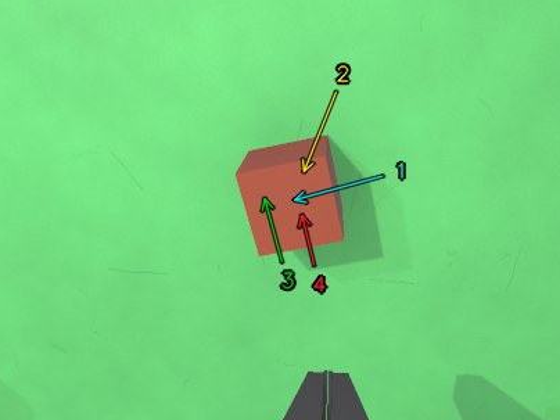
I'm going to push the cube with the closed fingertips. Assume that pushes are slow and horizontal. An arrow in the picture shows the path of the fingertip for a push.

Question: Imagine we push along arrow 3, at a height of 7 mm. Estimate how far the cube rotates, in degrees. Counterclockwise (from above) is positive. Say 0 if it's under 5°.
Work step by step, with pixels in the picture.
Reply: The push goes from (282, 262) to (264, 198).
In the picture, it goes mostly up.
The center of mass is at (294, 193). Projected to the push's height, it's at (296, 185).
The push's line passes left of the center of mass.
Pushing up, left of the center of mass, turns it clockwise.
Answer: -29
